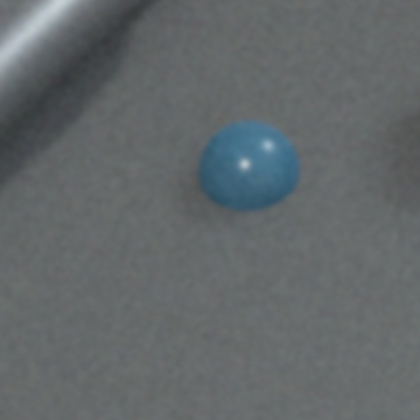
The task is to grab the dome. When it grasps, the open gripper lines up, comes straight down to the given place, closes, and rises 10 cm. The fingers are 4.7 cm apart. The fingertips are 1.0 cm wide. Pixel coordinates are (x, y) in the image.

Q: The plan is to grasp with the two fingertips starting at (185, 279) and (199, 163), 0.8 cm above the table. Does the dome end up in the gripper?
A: No.
